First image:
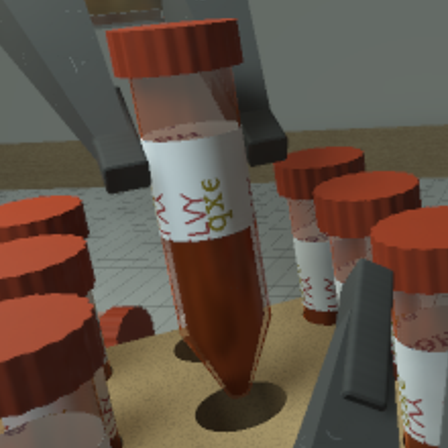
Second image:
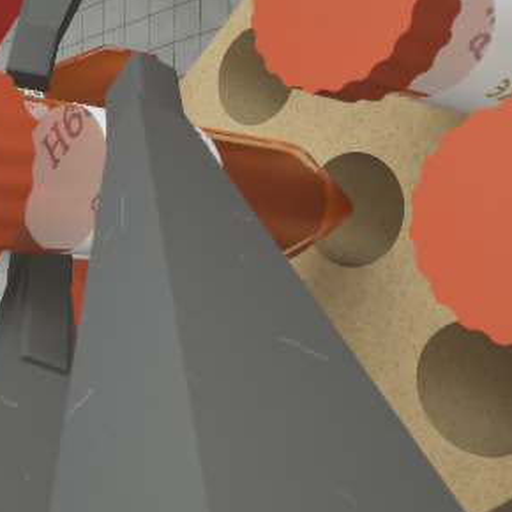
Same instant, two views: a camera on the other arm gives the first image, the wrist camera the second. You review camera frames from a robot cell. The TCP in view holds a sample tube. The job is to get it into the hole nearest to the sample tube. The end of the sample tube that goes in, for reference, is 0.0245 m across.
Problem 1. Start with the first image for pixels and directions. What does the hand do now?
It's lined up and straight, so guide it straight in.
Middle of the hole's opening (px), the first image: (241, 405)
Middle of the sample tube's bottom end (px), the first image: (239, 392)
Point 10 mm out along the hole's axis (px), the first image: (235, 374)
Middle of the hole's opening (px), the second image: (351, 209)
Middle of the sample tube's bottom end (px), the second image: (340, 208)
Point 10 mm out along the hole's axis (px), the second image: (323, 206)
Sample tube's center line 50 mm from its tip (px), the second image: (176, 190)
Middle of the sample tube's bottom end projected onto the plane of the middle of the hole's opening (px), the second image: (351, 209)
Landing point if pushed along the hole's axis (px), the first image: (241, 405)
